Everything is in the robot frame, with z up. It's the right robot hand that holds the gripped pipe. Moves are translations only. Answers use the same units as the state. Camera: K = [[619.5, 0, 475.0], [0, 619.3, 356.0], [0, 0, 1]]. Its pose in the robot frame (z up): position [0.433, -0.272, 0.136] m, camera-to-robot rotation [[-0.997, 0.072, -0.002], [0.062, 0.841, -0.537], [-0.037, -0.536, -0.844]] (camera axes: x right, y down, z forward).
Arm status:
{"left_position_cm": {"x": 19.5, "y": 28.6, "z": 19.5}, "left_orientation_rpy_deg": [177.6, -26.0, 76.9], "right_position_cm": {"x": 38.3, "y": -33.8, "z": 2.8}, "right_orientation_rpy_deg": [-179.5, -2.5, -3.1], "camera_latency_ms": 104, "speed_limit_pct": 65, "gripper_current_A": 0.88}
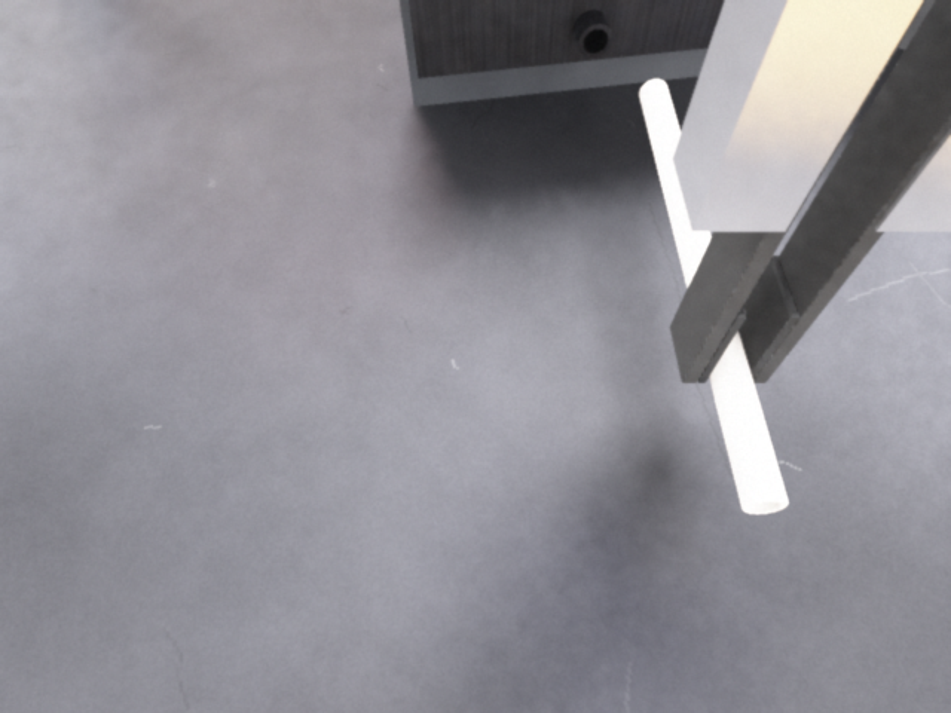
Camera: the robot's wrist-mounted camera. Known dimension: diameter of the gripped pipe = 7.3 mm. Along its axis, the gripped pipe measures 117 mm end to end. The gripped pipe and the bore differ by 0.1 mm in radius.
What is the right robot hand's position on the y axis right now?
-33.8 cm
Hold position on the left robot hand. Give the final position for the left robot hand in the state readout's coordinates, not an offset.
{"x": 19.5, "y": 28.6, "z": 19.5}
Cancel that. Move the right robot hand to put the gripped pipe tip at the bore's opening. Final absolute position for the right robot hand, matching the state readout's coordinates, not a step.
{"x": 39.5, "y": -36.1, "z": 2.9}
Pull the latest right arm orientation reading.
[-179.5, -2.5, -3.1]
